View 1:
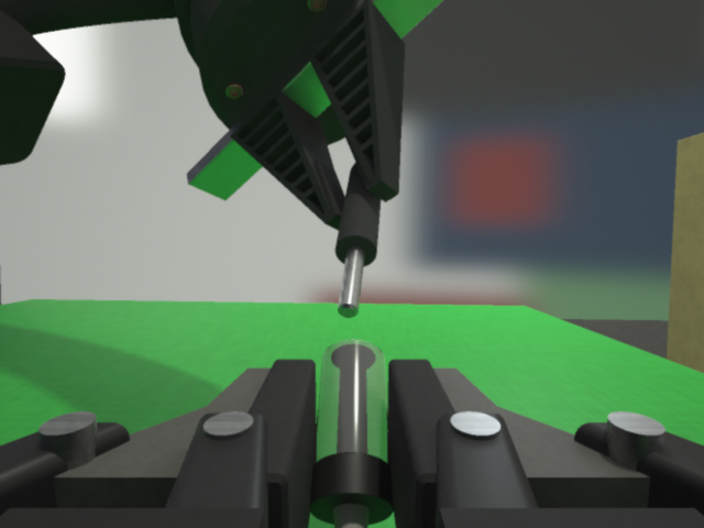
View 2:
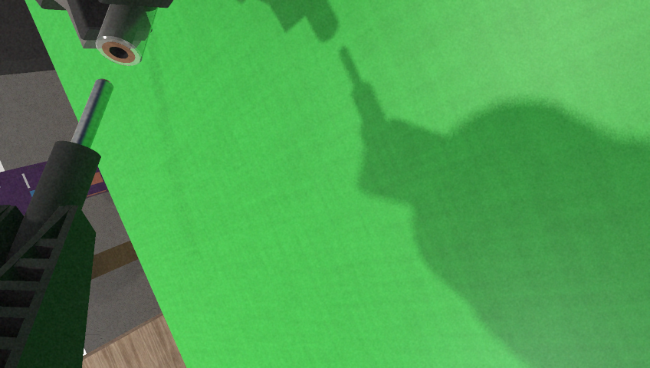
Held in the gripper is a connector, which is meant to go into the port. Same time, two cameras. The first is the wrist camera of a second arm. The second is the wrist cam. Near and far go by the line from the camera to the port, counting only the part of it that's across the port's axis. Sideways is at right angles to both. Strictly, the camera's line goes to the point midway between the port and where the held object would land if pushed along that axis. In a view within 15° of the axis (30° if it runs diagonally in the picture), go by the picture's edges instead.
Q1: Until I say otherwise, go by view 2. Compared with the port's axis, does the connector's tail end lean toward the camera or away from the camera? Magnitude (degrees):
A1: away, 4.4 deg

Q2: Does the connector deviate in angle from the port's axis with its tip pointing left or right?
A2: right

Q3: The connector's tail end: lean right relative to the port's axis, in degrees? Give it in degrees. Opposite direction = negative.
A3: -1.9

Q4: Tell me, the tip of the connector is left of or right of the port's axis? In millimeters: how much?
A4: left, 0.6 mm

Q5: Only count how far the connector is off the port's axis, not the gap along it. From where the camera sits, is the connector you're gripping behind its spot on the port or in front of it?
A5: In front

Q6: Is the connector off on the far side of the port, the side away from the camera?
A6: No
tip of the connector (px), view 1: [347, 313]
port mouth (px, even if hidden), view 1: [353, 358]
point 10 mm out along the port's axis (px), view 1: [353, 315]
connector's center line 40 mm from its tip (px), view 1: [363, 197]
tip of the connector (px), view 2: [105, 82]
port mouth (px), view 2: [118, 52]
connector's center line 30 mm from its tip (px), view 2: [58, 201]
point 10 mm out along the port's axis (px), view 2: [107, 85]
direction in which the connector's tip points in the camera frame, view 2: [0.15, -0.92, 0.35]
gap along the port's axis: 9.9 mm
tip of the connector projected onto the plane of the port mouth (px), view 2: [117, 48]
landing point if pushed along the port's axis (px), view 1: [346, 355]
